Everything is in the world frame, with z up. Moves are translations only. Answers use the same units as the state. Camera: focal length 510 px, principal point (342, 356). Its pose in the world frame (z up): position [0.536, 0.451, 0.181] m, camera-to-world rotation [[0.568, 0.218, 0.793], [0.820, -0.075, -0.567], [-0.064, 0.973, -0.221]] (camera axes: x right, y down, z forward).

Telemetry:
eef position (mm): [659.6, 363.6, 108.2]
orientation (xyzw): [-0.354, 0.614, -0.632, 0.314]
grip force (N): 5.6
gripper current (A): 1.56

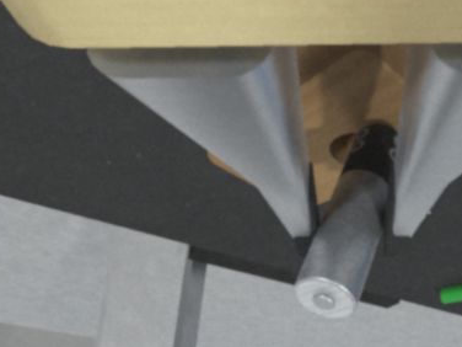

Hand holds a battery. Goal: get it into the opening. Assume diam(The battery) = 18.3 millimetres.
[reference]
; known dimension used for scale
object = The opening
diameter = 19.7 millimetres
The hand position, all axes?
[659.6, 363.6, 108.2]
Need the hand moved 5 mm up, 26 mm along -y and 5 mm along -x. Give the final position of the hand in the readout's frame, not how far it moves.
[654.6, 337.6, 113.2]
